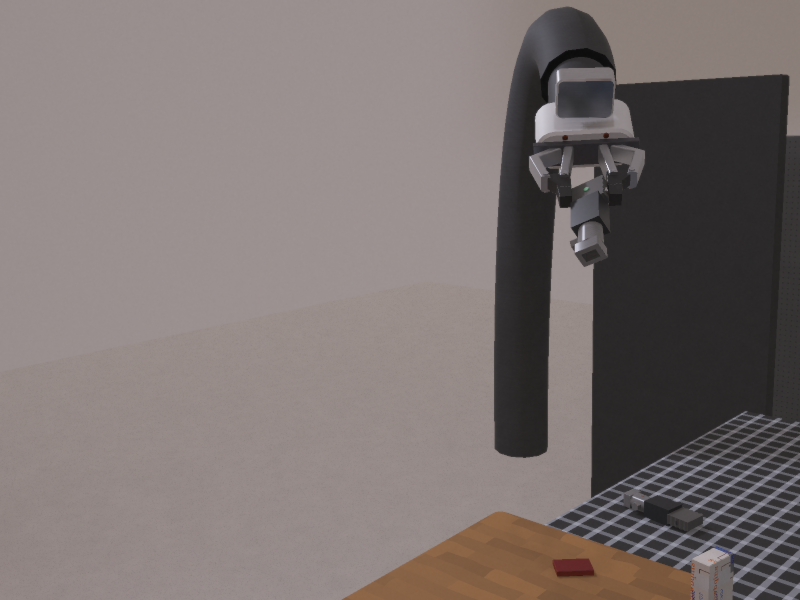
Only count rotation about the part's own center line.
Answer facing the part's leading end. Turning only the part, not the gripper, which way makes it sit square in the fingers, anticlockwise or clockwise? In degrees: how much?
28° clockwise
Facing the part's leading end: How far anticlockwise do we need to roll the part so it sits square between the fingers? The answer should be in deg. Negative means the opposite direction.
-28
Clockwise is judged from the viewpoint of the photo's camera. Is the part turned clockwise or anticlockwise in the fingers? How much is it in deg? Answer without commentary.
28° anticlockwise
